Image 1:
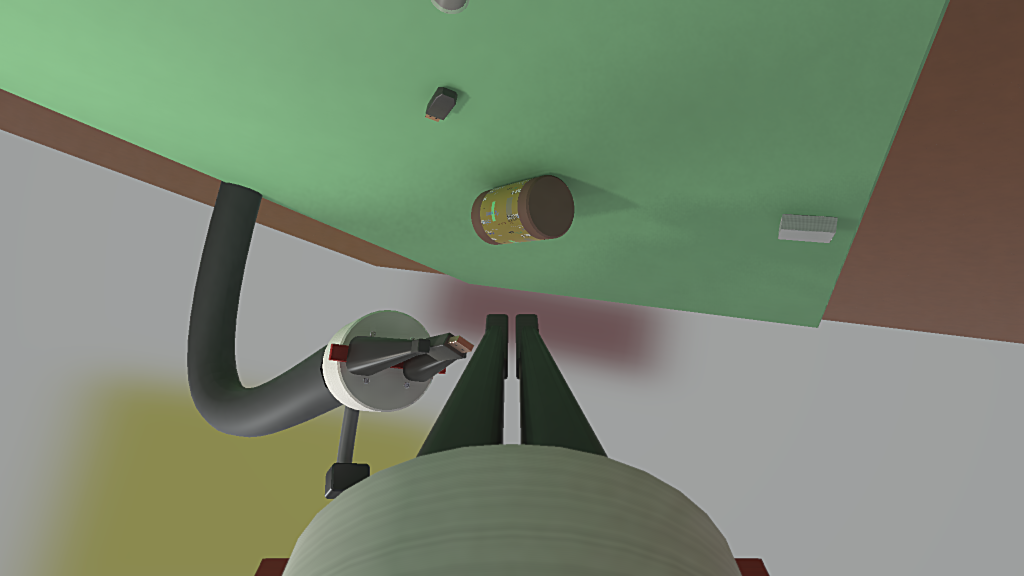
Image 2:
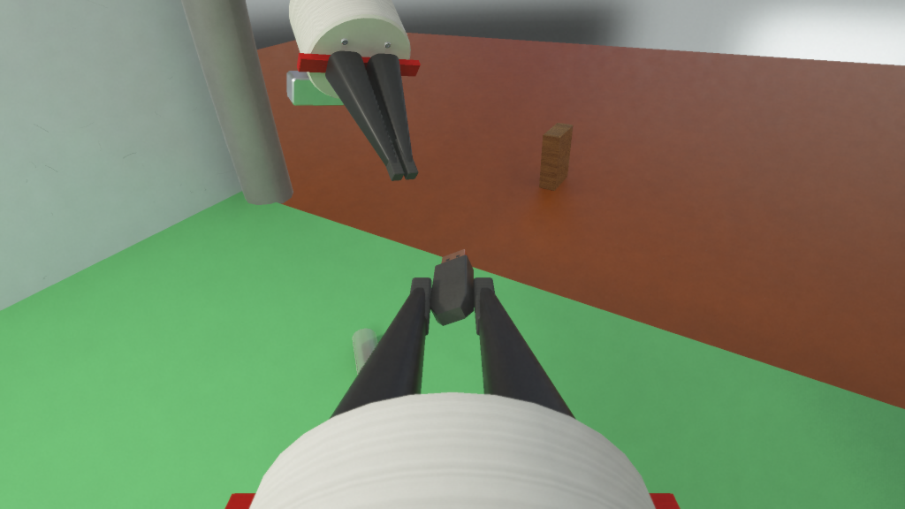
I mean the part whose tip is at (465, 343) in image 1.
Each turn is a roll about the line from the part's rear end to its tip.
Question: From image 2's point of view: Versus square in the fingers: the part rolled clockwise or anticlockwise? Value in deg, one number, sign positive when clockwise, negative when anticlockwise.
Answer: -23
